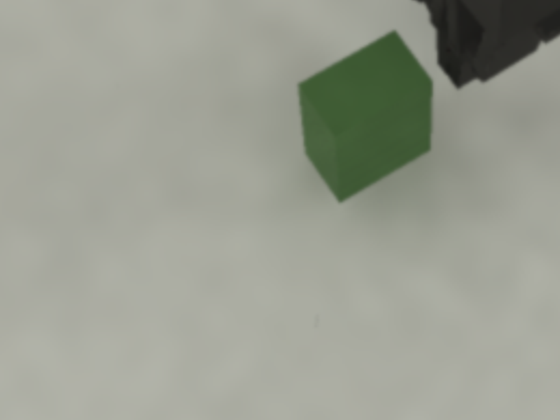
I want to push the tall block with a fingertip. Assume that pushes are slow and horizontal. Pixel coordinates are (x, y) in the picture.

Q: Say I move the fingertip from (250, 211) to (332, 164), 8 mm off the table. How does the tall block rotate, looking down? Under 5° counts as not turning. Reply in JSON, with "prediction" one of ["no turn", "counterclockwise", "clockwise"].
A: {"prediction": "no turn"}
